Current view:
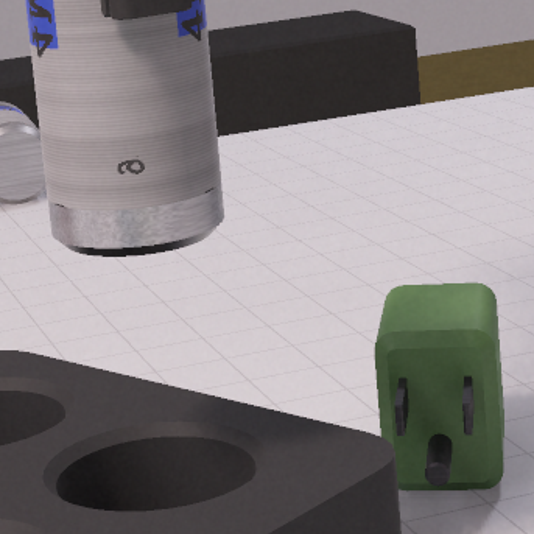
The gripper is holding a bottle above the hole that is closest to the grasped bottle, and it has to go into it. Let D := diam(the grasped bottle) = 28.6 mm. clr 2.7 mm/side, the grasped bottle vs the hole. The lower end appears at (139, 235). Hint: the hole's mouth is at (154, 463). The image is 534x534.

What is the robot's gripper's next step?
It's lined up and straight, so slide it straight in.

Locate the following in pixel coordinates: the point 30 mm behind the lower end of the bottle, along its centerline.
(121, 56)

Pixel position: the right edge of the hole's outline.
(254, 453)

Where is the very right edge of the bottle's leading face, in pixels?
(213, 227)

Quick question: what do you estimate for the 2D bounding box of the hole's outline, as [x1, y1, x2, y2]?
[55, 426, 254, 505]

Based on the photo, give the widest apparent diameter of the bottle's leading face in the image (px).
148 px

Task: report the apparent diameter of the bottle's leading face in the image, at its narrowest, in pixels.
39 px

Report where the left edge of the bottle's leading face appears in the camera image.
(65, 243)

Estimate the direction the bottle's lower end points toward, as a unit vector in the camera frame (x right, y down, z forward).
[0.10, 0.98, 0.17]

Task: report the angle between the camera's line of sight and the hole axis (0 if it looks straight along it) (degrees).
68°

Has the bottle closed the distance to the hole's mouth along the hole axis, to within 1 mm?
no

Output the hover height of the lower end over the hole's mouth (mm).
40 mm

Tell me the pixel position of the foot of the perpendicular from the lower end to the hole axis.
(131, 236)

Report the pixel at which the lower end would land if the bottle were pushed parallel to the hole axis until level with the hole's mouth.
(162, 462)
